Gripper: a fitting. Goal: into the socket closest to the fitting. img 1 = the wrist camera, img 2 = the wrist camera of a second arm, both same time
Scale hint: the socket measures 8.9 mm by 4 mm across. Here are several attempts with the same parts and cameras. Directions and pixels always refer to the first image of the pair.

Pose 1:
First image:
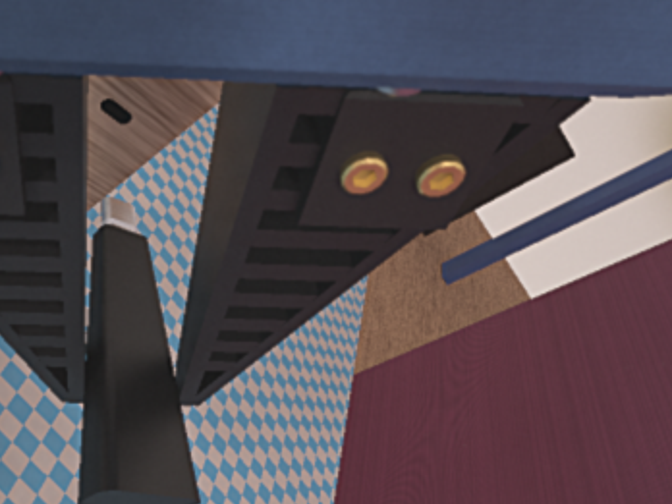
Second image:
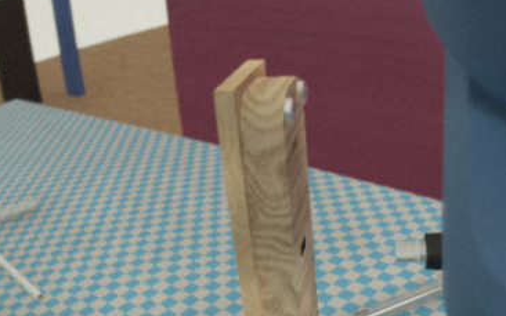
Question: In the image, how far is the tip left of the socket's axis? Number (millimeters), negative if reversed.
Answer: +0.3
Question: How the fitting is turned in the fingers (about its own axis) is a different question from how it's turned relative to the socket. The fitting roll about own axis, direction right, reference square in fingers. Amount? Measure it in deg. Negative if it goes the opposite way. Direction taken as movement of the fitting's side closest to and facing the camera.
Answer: +28
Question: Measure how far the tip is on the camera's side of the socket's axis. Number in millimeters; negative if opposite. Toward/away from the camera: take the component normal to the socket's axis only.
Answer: -1.3
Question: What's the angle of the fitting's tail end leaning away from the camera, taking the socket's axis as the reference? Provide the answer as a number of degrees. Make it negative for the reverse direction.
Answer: +4
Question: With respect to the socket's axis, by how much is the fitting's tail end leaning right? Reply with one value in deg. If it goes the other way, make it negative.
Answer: +2
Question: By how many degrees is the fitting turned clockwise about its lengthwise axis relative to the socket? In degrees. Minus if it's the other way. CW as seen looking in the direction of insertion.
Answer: -12
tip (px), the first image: (117, 204)

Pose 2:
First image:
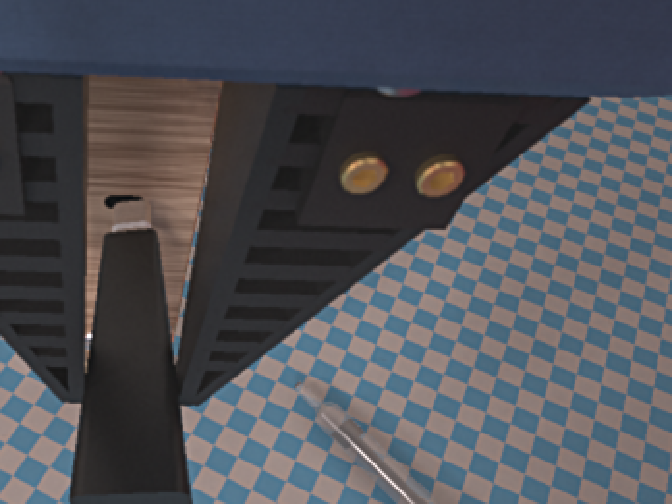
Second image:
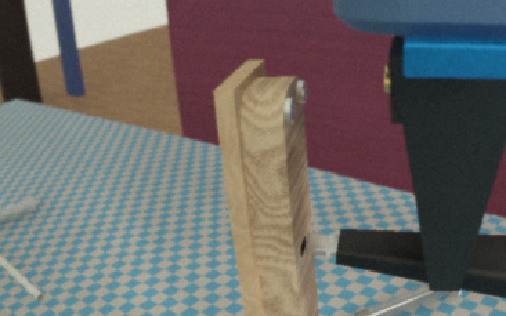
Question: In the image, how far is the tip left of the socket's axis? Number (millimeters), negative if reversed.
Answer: -1.6
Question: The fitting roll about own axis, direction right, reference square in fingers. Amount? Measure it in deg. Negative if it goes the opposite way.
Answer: -12
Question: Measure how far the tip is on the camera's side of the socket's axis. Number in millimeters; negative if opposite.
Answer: +0.4
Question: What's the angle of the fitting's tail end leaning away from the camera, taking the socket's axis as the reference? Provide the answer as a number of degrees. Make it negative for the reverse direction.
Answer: +6
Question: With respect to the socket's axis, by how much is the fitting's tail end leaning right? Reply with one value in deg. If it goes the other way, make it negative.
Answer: -1
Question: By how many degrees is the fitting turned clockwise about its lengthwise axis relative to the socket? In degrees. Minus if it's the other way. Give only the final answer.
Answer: -12
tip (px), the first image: (131, 206)

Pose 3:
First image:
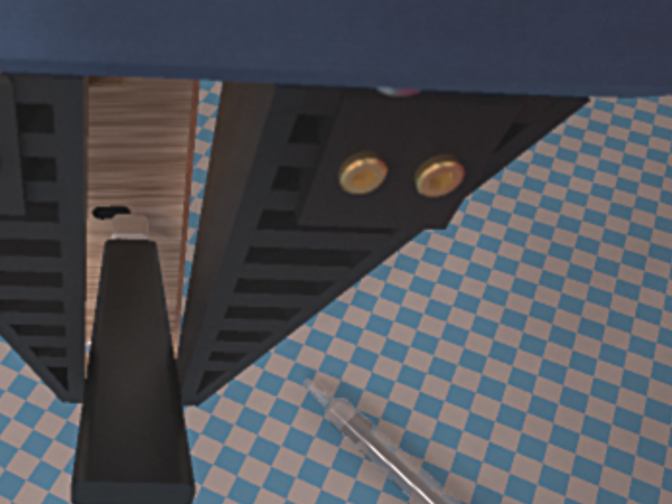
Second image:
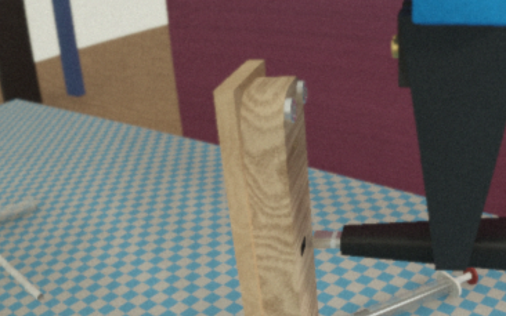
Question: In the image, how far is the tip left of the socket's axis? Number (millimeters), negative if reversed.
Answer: -4.2
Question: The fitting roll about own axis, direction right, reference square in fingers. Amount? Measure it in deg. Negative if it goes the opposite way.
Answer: 0
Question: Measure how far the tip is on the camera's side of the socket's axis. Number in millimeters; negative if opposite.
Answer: +0.4
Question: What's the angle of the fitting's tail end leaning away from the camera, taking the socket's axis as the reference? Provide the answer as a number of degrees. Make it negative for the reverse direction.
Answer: 0
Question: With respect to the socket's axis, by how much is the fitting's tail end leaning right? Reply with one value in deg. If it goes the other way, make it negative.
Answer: 0
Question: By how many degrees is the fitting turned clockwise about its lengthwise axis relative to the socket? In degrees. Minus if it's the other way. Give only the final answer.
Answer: +4
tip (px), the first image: (129, 220)

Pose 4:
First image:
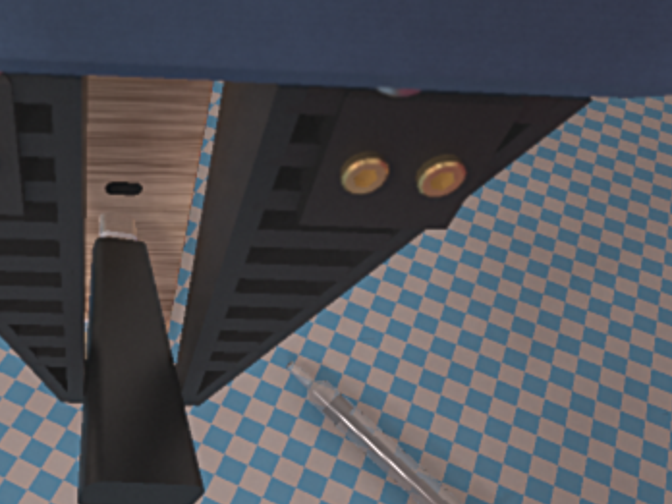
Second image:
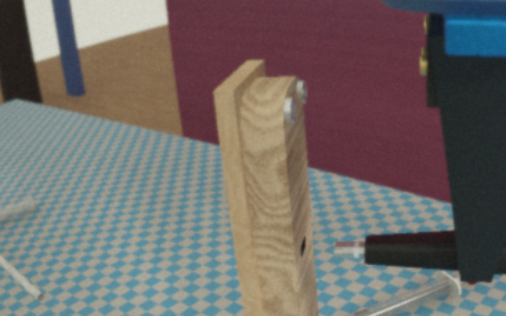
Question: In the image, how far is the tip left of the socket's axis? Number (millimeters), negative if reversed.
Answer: +1.9
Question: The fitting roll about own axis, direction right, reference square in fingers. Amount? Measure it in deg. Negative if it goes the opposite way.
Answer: +12
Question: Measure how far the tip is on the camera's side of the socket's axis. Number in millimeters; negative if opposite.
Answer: +0.7
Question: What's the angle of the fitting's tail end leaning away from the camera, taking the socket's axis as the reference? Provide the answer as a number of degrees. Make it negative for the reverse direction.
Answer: 0
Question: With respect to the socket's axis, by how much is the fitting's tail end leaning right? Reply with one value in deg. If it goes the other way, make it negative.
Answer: +2
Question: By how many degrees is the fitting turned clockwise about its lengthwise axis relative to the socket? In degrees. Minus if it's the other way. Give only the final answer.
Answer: +12
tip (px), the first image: (116, 218)

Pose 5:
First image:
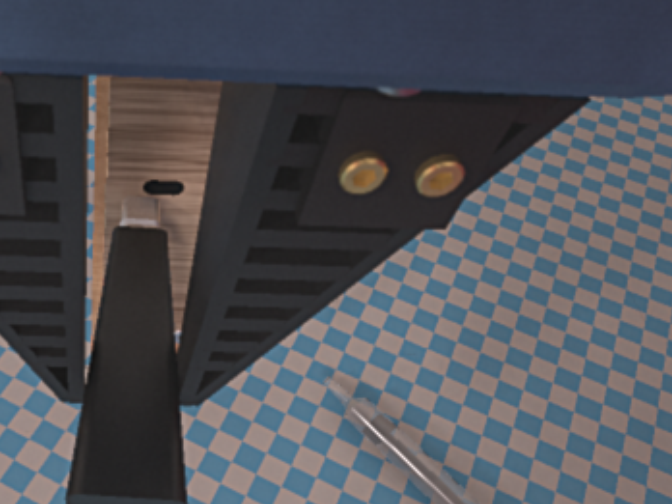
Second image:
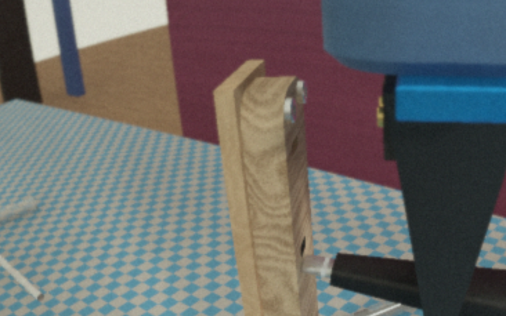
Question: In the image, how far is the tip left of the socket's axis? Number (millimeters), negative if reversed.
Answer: +4.8
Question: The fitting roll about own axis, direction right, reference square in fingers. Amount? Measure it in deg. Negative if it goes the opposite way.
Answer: 0
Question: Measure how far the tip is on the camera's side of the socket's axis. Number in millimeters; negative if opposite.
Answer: -2.7
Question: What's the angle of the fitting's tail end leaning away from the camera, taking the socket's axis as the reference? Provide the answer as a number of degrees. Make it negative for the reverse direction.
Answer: +8
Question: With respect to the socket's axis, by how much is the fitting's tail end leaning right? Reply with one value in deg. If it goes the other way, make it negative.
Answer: -4
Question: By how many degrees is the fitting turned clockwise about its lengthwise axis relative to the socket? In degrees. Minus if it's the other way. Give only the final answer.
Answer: 0
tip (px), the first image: (141, 201)

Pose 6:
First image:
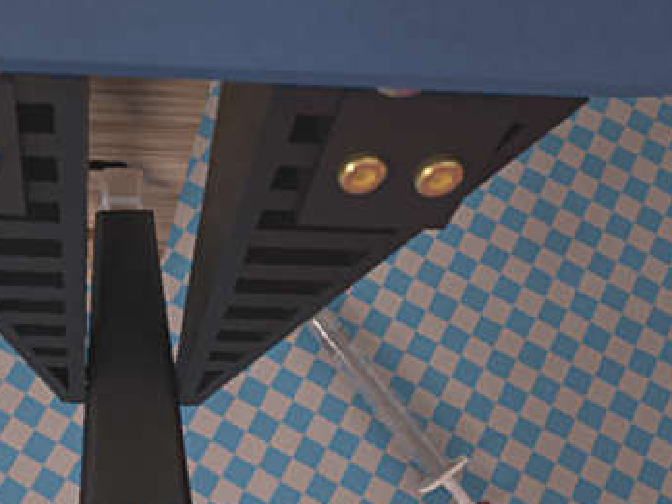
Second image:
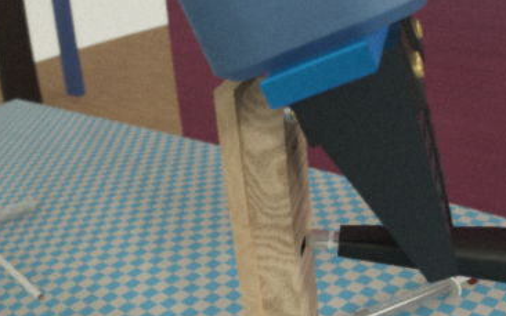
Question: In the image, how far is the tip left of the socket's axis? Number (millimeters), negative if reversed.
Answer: -3.2
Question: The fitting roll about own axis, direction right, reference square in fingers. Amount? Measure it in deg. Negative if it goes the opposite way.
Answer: 0
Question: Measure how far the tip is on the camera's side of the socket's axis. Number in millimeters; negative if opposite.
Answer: +1.2
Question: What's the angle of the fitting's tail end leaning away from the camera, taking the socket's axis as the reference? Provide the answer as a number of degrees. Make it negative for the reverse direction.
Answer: +6
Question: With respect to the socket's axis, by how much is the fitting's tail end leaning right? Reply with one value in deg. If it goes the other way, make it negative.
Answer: +3
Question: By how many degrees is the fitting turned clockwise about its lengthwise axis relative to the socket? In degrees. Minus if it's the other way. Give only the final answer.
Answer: 0
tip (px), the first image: (122, 171)
